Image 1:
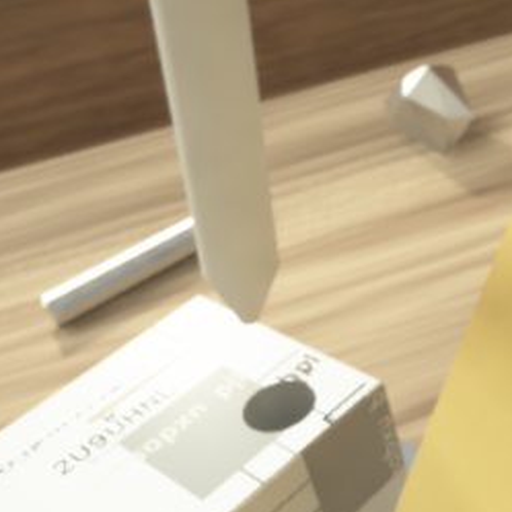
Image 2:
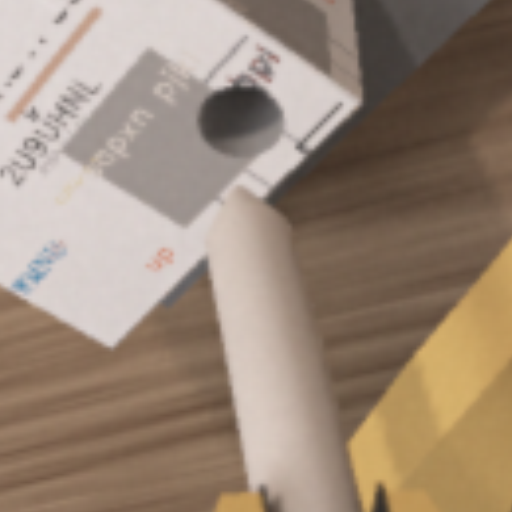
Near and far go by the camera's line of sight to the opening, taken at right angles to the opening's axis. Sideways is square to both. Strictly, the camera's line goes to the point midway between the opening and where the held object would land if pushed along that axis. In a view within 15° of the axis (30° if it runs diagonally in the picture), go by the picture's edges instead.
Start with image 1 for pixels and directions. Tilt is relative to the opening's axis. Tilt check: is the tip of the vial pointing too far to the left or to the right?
left
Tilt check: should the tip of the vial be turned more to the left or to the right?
right
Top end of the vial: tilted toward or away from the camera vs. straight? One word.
toward
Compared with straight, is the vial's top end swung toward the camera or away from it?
The top end is swung toward the camera.
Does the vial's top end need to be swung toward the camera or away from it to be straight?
The top end needs to be swung away from the camera.
